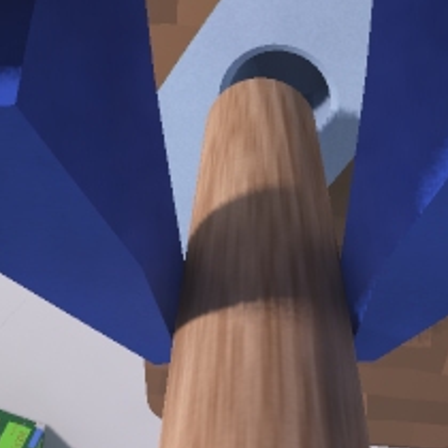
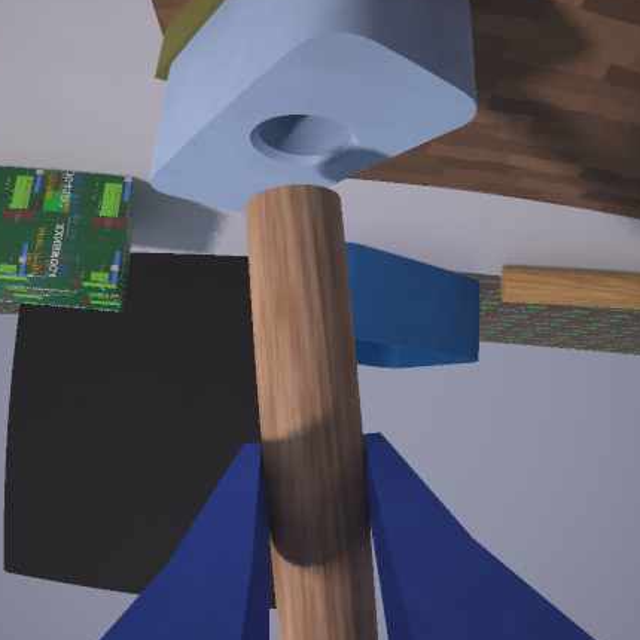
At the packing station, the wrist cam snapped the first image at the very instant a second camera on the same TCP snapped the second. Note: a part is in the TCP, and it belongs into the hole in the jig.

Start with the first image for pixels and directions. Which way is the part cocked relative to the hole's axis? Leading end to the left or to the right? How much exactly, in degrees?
8 deg left
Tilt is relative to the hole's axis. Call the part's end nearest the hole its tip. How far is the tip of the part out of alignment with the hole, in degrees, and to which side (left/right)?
8 degrees, left
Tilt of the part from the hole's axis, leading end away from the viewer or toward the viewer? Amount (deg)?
3 deg away
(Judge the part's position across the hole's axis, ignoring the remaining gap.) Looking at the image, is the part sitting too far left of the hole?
Yes
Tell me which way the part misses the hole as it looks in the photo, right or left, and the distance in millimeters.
Left, 1.2 millimeters
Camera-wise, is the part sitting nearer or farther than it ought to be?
farther
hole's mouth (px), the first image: [278, 102]
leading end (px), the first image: [260, 130]
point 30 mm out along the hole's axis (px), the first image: [258, 153]
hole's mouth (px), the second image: [304, 141]
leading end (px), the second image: [293, 203]
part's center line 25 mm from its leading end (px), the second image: [301, 305]
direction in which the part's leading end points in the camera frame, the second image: [-0.08, -0.99, 0.09]
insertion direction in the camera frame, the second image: [0.06, -0.99, 0.09]
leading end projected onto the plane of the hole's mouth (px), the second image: [298, 142]
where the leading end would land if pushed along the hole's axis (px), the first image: [271, 103]
